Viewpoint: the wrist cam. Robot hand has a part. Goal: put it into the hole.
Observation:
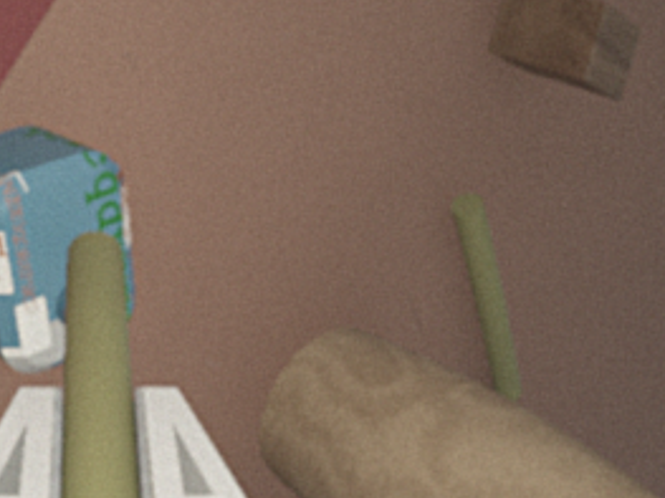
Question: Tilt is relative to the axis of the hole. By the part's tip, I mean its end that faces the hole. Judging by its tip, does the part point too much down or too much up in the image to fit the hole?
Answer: up
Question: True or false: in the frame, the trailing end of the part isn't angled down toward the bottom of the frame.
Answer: False
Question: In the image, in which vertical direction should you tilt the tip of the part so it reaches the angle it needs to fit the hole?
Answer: Down
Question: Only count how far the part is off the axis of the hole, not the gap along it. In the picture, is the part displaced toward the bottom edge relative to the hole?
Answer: No
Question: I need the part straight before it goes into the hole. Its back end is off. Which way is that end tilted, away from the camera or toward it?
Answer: Toward the camera.
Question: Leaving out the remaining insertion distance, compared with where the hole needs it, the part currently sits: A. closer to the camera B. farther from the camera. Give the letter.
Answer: A
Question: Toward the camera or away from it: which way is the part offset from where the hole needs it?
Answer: Toward
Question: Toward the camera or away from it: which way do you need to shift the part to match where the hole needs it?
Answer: Away
